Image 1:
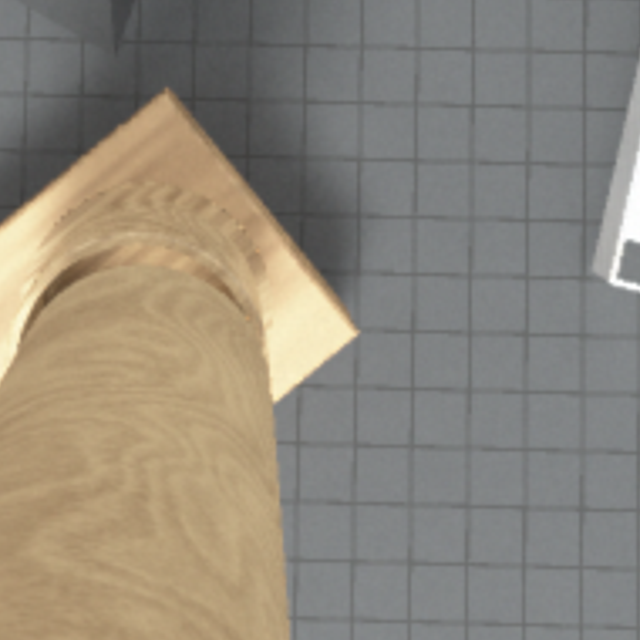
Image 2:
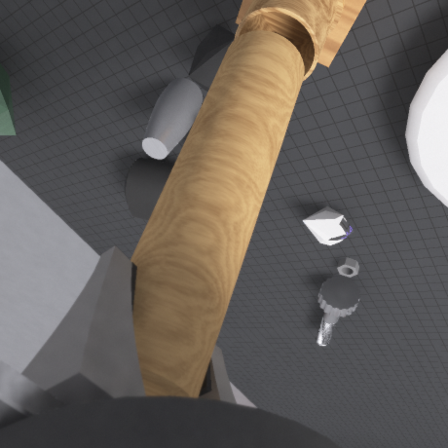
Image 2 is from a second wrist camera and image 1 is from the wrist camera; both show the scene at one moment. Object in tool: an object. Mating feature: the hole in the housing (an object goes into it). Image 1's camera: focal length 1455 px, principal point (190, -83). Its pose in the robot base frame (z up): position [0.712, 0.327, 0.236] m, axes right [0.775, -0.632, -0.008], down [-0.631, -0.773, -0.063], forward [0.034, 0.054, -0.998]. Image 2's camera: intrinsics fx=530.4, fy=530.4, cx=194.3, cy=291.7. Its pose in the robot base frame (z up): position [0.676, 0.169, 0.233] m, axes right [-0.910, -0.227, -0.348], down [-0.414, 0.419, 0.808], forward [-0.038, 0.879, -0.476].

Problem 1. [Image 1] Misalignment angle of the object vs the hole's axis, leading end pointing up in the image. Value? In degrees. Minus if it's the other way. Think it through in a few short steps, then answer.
Leading end at (142, 390)
50 mm back along its center line: (100, 576)
If it were straight, that would be at (117, 554)
The difference has a component of 22.4 px down in the image
At about 12.87 px/mm, that's 22.4 / 12.87 = 1.7 mm
Its tail end leans asin(1.7 / 50) = 2° that way, so its leading end points up in the image
Answer: 2

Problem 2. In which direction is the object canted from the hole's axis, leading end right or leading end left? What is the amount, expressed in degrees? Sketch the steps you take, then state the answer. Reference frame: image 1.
Leading end at (142, 390)
50 mm back along its center line: (100, 576)
If it were straight, that would be at (117, 554)
The difference has a component of 16.4 px left
At about 12.54 px/mm, that's 16.4 / 12.54 = 1.3 mm
Its tail end leans asin(1.3 / 50) = 1° that way, so its leading end points right
Answer: right, 1°

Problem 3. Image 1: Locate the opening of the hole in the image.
(136, 367)

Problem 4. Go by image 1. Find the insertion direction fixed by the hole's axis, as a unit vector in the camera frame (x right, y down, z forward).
[0.01, 0.06, 1.00]

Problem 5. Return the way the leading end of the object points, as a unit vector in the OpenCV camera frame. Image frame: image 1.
[0.03, 0.03, 1.00]

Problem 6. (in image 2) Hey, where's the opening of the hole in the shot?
(275, 50)

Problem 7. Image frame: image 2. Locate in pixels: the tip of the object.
(264, 66)

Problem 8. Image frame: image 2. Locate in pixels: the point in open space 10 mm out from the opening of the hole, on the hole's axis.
(267, 66)

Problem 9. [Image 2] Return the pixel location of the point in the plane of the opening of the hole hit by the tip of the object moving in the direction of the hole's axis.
(273, 48)

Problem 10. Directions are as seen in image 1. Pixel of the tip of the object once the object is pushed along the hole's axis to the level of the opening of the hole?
(146, 366)
